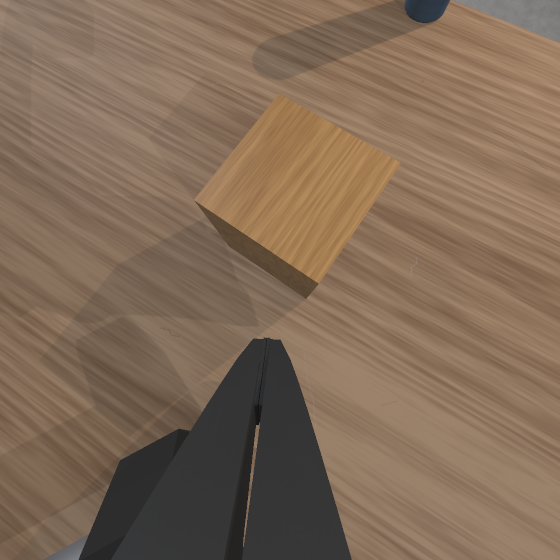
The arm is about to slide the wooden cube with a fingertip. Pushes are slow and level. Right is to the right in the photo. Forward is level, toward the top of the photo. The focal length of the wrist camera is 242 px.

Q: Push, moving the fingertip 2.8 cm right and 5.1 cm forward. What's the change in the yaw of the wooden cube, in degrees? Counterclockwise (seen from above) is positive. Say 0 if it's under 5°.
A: 27

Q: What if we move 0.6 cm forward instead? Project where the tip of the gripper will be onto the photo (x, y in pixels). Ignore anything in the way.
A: (267, 334)

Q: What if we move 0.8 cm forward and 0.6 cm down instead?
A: (268, 331)
